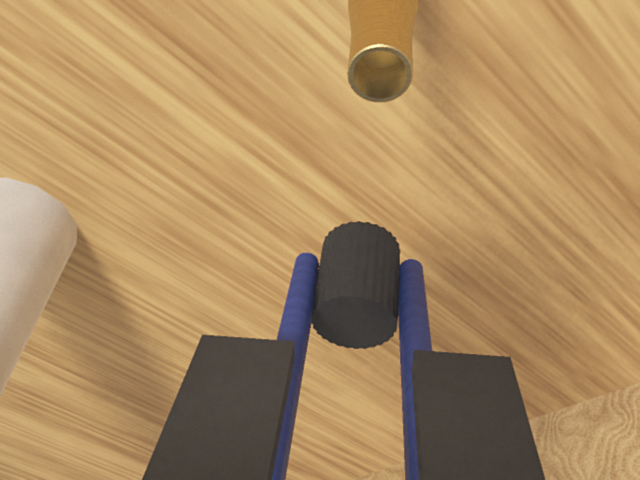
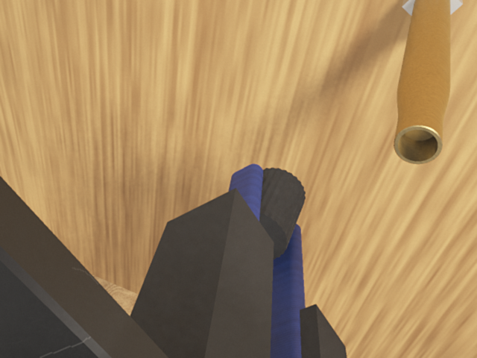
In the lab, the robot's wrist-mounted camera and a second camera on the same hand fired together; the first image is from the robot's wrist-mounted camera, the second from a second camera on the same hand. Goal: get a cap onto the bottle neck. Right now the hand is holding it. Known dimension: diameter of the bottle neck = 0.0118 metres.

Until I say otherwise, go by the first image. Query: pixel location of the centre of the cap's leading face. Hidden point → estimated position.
[361, 249]
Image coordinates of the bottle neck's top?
[379, 75]
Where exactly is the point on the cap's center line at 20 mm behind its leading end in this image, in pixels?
[354, 321]
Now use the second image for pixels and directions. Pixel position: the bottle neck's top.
[417, 145]
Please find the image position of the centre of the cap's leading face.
[277, 191]
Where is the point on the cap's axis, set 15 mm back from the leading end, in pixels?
[262, 223]
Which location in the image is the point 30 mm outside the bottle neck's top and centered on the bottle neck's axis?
[409, 221]
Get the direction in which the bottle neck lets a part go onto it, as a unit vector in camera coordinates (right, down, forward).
[0.34, -0.58, 0.74]
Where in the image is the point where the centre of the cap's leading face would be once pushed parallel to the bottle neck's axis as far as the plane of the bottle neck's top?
[281, 183]
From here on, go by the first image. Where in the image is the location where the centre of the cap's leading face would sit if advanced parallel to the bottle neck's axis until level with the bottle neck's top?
[362, 235]
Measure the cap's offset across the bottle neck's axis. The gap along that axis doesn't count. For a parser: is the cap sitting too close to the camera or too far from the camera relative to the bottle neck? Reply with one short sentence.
It is too far from the camera.
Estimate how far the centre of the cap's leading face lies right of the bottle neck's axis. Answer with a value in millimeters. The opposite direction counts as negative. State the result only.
-1.9
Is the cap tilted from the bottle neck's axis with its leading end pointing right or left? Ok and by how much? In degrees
right, 2°
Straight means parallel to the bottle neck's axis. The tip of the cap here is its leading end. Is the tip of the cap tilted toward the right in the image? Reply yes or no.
yes
